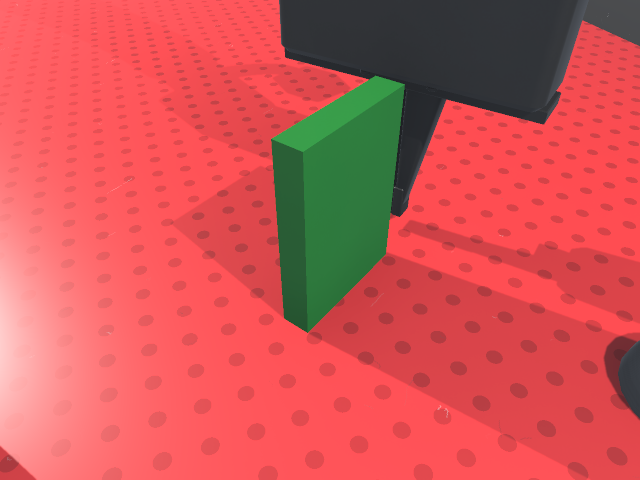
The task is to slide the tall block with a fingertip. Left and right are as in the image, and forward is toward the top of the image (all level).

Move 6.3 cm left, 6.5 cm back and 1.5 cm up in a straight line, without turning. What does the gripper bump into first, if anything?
The tall block
